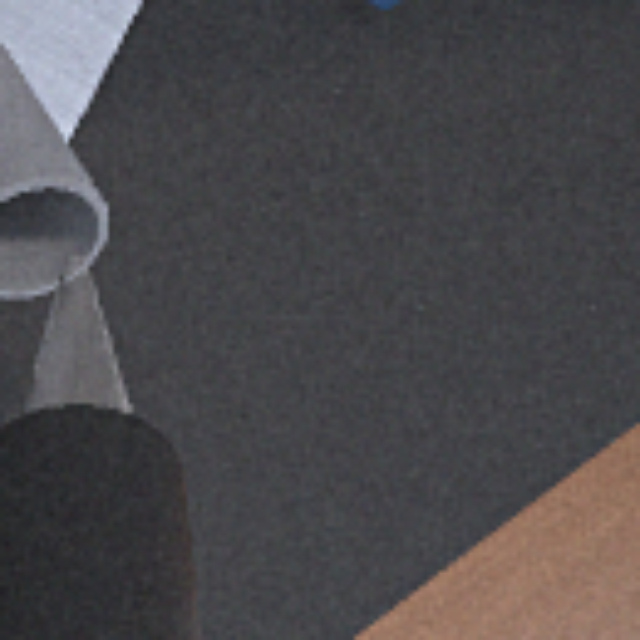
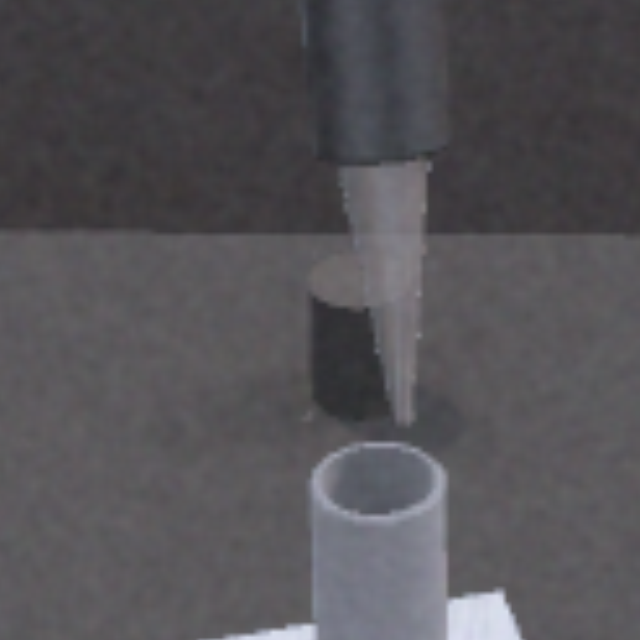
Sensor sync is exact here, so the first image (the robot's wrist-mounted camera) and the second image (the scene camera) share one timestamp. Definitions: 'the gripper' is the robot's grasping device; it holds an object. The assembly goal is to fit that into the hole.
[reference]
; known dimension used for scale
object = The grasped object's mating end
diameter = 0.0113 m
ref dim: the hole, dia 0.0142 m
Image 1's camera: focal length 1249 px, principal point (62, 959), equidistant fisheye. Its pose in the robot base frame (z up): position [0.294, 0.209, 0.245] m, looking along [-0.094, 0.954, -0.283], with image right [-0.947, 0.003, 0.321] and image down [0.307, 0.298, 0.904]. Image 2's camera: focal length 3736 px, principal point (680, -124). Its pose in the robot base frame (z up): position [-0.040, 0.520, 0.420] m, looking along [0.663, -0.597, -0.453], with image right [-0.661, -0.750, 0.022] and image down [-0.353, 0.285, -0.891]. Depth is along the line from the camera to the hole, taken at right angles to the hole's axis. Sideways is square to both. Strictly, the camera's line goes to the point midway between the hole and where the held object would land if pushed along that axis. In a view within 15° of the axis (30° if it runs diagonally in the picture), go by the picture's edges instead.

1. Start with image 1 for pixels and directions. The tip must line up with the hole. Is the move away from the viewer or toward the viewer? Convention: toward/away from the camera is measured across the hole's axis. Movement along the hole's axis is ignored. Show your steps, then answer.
Image 1: tip at (75, 264), hole at (34, 241)
Image 2: tip at (403, 422), hole at (377, 480)
Let g be the gap along the axis, d the offset away from image 1's camera, and s the offset to the right in image 1
s ≈ 2.4 mm
In image 1 it looks 3.9 mm out along the axis: 0.68 g + 0.74 d - 0.01 s = 3.9
In image 2 it looks 6.9 mm out along the axis: 0.81 g - 0.49 d - 0.32 s = 6.9
Solving: g = 8.1 mm, d = -2.2 mm
Answer: Away

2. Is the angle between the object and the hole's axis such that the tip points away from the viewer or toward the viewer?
Away
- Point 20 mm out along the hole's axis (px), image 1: (100, 365)
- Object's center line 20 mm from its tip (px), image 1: (76, 381)
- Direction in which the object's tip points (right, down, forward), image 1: [0.00, -0.89, 0.45]
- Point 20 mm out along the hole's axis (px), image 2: (375, 344)
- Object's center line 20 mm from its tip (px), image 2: (390, 261)
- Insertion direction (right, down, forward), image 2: [-0.02, 0.89, 0.45]
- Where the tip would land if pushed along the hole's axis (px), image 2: (403, 477)
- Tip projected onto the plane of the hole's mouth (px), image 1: (48, 217)
